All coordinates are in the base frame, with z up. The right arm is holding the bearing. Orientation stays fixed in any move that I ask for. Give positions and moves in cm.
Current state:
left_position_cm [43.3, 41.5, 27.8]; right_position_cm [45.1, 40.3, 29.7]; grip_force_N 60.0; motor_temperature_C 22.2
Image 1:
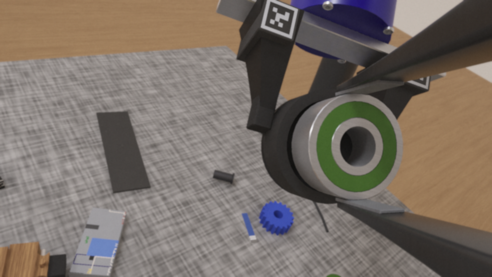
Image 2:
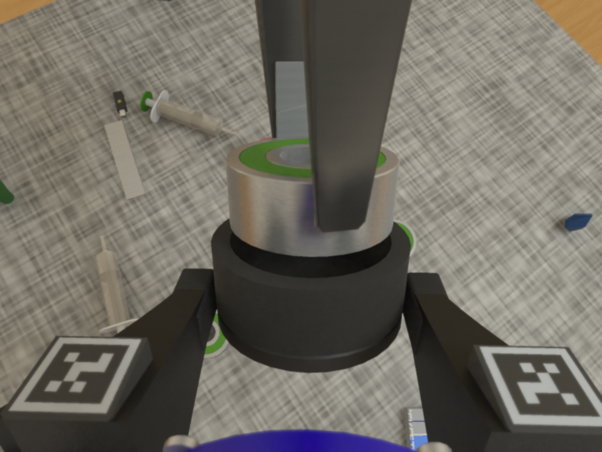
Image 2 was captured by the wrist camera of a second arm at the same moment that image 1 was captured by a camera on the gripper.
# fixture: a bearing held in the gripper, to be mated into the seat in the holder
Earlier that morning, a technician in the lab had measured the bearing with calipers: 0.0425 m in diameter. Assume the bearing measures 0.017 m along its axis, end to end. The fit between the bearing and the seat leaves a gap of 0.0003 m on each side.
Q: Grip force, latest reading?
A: 60.0 N
